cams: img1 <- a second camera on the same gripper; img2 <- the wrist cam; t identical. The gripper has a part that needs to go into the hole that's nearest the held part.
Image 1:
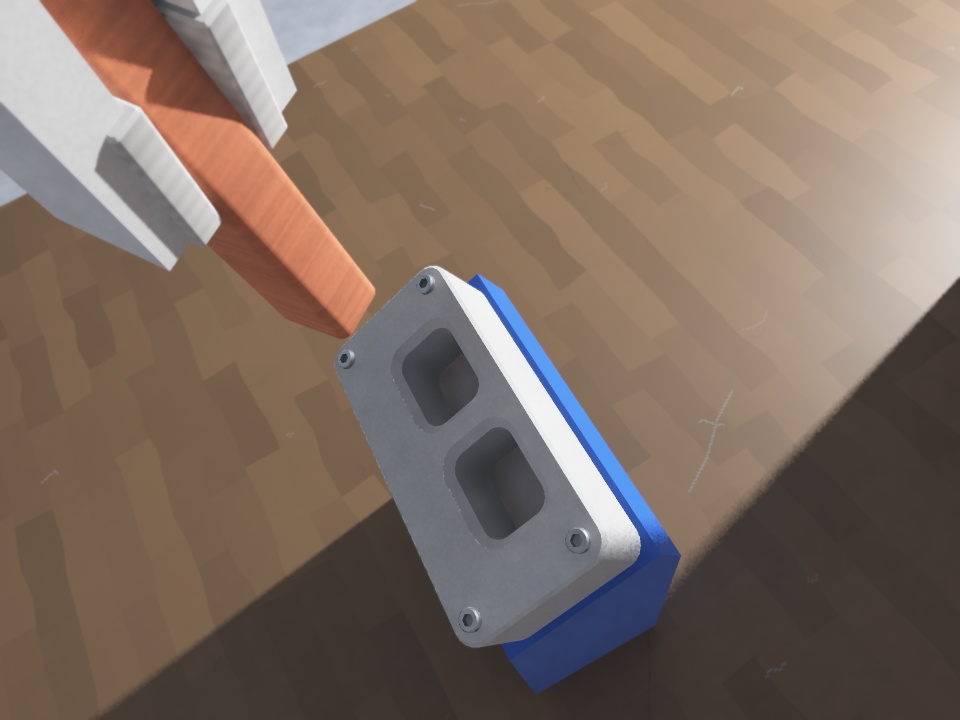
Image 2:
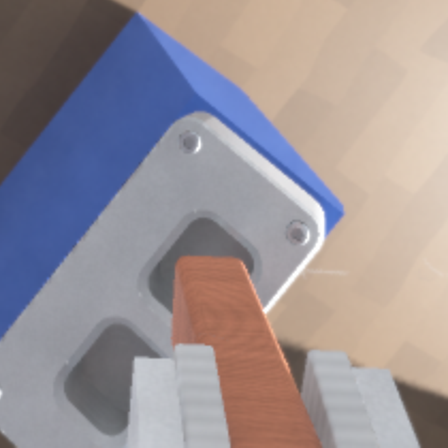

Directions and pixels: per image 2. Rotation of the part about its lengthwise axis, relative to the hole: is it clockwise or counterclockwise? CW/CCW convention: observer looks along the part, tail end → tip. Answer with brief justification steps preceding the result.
Across its tip, its midline runs from (175, 301) to (239, 304)
Matched to the hole, that would run from (182, 283) to (233, 322)
So it's rolled about 35° counterclockwise
Final answer: Counterclockwise

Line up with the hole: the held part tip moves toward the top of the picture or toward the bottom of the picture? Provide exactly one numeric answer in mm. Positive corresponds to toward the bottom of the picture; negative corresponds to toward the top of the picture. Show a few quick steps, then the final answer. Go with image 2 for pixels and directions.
Tip at (207, 303), hole at (199, 275)
Gap along the axis ≈ 35.3 mm
Pushed straight in, it lands at (226, 262)
Its miss has a component of 14.5 px toward the top of the picture
Scale that way ≈ 4.69 px/mm
Offset = 14.5 / 4.69 = 3.1 mm
Final answer: 3.1

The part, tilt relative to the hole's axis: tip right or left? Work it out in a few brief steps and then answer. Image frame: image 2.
Tip at (207, 303)
30 mm back along its center line: (235, 391)
If it were straight, that would be at (184, 351)
The difference has a component of 48.9 px right
At about 6.53 px/mm, that's 48.9 / 6.53 = 7.5 mm
Its tail end leans asin(7.5 / 30) = 14° that way, so its tip points left
Final answer: Left

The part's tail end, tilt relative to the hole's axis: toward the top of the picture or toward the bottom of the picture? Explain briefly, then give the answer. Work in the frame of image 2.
Tip at (207, 303)
30 mm back along its center line: (235, 391)
If it were straight, that would be at (184, 351)
The difference has a component of 39.2 px toward the bottom of the picture
At about 6.78 px/mm, that's 39.2 / 6.78 = 5.8 mm
Its tail end leans asin(5.8 / 30) = 11° that way, so its tip points toward the top of the picture
Final answer: Down
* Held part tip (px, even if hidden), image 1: (329, 303)
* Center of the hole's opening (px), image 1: (434, 374)
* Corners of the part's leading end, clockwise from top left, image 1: (312, 268), (377, 289), (347, 340), (282, 316)
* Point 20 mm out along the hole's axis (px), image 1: (380, 353)
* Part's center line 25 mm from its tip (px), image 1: (262, 229)
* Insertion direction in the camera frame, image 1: [0.53, 0.24, 0.81]
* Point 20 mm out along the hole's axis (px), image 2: (186, 297)
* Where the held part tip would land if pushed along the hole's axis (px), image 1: (431, 348)

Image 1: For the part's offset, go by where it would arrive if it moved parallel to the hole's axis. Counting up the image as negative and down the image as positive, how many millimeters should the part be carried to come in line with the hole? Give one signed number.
+5.6 mm

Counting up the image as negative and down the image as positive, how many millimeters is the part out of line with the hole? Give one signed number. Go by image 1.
-5.6 mm
